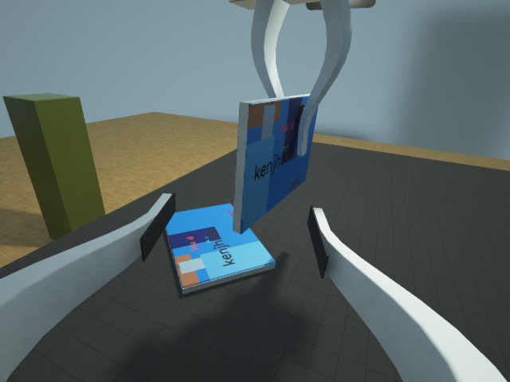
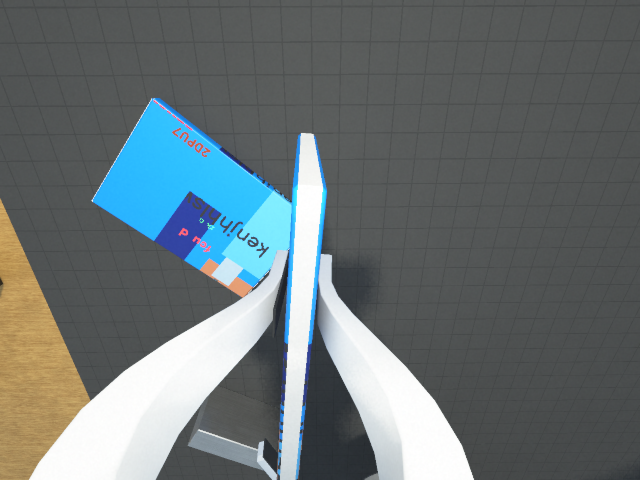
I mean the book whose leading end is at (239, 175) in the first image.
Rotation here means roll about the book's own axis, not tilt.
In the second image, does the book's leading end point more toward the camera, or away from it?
Away
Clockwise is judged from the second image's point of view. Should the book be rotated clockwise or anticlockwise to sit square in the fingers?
Clockwise
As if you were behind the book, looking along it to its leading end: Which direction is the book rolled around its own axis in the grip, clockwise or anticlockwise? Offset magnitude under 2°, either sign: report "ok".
Anticlockwise
